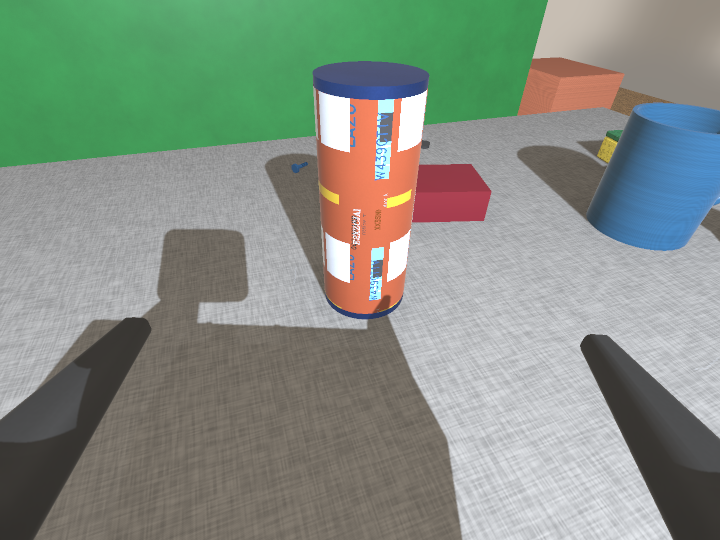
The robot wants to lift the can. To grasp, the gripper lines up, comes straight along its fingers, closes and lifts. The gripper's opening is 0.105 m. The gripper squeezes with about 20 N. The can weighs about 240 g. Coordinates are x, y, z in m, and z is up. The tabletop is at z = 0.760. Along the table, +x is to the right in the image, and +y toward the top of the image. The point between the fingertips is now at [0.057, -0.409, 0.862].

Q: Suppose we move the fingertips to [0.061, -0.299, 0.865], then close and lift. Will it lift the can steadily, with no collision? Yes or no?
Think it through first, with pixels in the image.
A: Open fingertips: [257, 147] and [482, 153]
Their height above the table: 0.105 m
Way in: clear.
The fingers overlap it by 0.008 m from their tips.
They meet a corner or a slope.
That's too steep for friction to hold.
Answer: No
